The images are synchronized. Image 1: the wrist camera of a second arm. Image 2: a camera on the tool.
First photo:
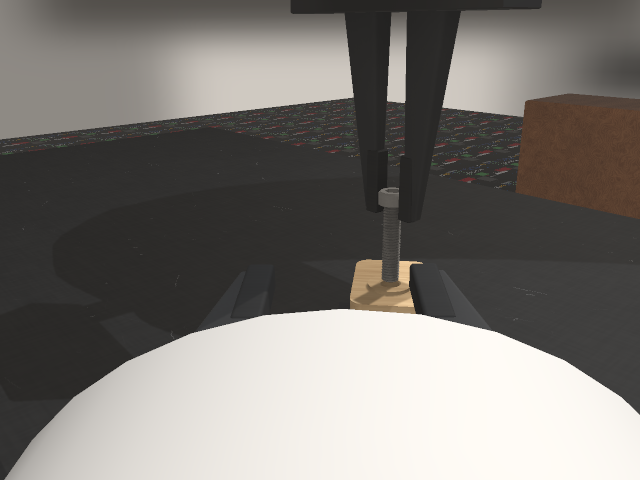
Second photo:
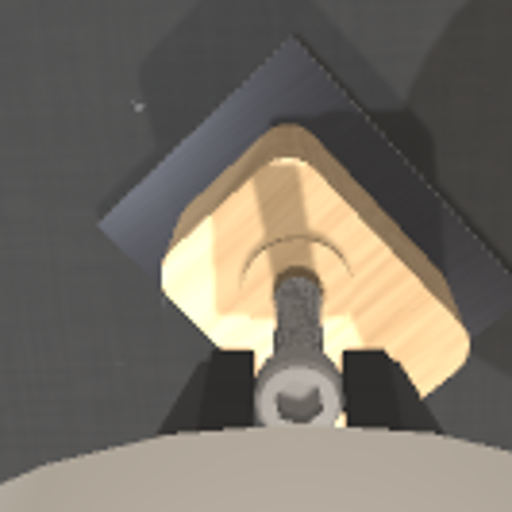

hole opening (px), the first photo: (389, 282)
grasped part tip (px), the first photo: (390, 279)
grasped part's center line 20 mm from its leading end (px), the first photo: (391, 237)
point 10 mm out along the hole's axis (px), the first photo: (390, 262)
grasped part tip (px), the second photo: (298, 297)
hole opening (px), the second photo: (297, 292)
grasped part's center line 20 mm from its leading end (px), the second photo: (298, 342)
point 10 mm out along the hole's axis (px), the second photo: (297, 313)
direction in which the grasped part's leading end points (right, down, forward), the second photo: [0.03, -0.36, 0.93]
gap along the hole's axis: 2 mm
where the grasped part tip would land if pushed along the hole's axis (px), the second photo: (298, 293)
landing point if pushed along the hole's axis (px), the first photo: (389, 282)
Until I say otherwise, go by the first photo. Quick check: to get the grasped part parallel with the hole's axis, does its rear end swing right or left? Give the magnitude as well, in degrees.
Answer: 0°
